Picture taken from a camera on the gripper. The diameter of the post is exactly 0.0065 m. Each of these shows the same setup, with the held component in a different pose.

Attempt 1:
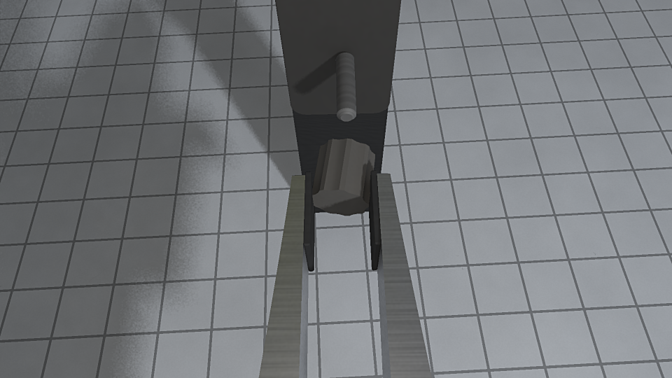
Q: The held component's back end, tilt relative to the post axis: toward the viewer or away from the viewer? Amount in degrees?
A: Away, 4°
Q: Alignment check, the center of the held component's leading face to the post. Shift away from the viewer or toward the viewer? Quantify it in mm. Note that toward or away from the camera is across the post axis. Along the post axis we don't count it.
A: Away, 12 mm
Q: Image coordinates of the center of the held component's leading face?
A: (347, 152)
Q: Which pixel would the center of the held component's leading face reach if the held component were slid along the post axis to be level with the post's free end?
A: (345, 93)

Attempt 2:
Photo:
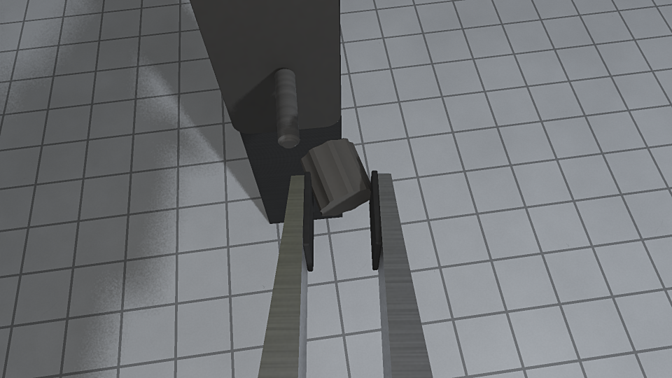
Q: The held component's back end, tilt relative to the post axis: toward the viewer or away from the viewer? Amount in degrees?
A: Away, 8°
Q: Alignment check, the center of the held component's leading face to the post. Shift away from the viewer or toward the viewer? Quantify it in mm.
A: Away, 4 mm
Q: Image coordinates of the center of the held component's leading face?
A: (326, 153)
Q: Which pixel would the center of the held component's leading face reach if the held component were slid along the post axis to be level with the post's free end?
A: (324, 133)

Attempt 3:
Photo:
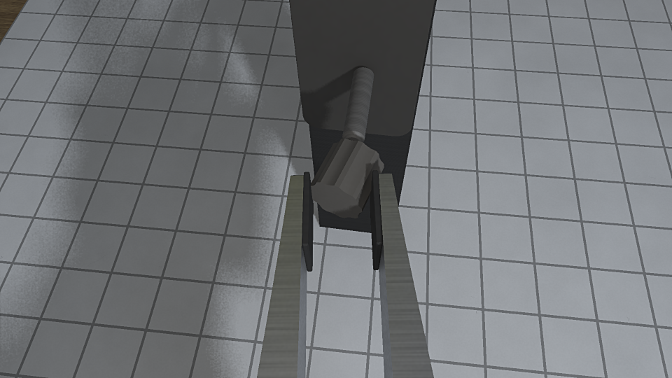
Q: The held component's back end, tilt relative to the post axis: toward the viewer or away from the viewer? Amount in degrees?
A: Away, 1°
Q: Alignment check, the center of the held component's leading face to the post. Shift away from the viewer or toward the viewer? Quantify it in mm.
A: 0 mm
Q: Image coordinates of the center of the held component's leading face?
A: (358, 156)
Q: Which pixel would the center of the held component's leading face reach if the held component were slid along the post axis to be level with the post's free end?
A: (360, 143)

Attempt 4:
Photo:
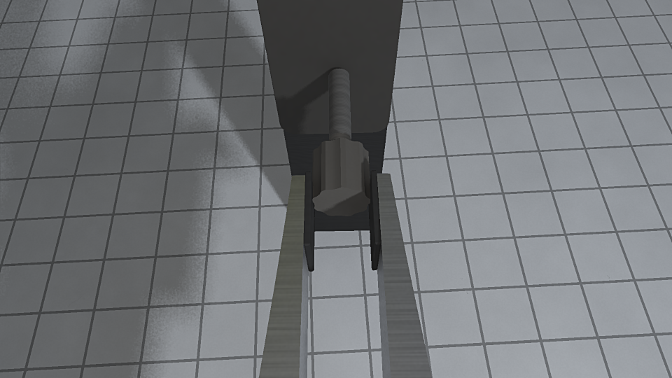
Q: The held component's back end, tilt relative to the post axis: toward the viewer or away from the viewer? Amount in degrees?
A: 0°
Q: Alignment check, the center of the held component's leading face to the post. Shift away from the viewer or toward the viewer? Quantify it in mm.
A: 0 mm
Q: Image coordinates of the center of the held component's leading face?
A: (340, 154)
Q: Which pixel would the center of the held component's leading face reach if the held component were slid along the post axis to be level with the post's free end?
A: (340, 143)

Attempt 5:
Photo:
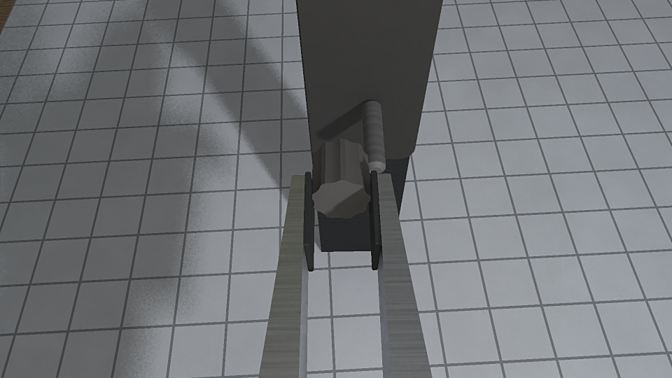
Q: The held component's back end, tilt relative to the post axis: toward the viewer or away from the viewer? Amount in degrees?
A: Toward, 9°
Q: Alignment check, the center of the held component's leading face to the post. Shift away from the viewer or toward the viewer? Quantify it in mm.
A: Away, 11 mm
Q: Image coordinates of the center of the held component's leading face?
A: (340, 158)
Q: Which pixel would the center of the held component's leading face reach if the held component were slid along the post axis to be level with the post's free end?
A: (340, 150)

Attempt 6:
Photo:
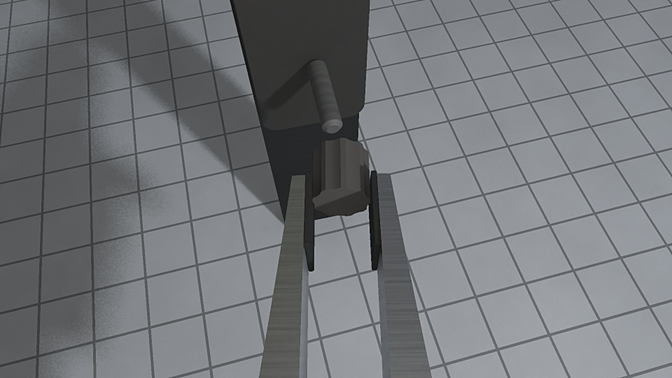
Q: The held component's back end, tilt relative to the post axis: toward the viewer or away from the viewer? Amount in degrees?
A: Toward, 3°
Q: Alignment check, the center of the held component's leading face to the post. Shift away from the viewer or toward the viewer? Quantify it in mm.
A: Away, 5 mm
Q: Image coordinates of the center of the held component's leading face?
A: (340, 154)
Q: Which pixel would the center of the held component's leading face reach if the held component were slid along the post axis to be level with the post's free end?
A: (330, 118)
